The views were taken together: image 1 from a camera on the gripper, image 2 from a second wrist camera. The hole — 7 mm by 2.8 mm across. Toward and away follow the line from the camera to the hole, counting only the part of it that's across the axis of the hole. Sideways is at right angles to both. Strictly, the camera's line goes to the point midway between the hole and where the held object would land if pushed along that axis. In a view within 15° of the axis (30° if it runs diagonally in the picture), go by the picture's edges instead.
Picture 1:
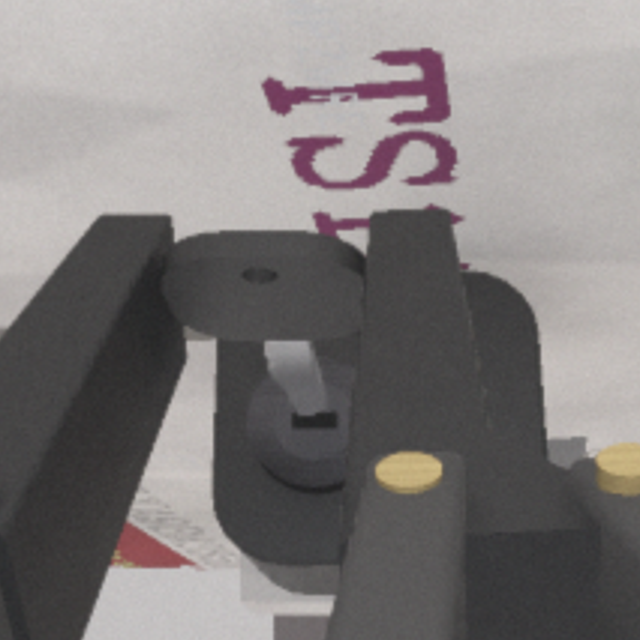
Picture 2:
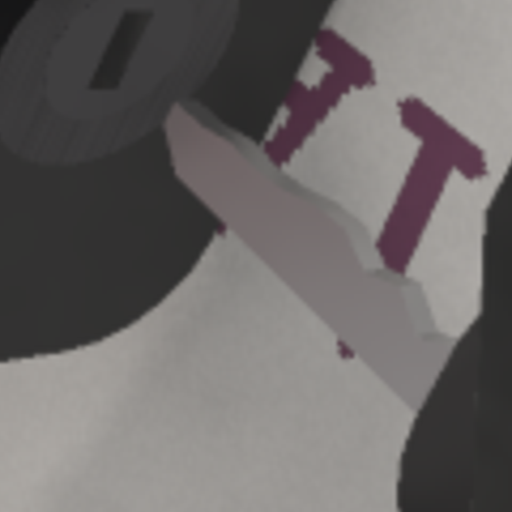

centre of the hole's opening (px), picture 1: (314, 421)
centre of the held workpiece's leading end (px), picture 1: (306, 408)
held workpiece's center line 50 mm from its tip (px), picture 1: (257, 254)
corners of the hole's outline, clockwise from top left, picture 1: (291, 412), (337, 411), (337, 429), (291, 429)
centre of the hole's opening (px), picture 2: (120, 49)
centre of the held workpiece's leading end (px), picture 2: (180, 111)
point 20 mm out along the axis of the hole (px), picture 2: (279, 216)
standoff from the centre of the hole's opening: 8 mm
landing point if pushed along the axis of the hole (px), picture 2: (117, 45)
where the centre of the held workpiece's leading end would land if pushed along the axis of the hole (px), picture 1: (312, 423)
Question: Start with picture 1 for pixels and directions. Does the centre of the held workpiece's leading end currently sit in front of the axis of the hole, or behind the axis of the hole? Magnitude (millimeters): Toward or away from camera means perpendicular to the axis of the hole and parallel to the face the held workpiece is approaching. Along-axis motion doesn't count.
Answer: 0 mm
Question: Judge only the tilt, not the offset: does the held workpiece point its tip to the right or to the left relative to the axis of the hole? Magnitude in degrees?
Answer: left, 1°
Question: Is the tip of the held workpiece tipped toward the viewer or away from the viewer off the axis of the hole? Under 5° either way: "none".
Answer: none
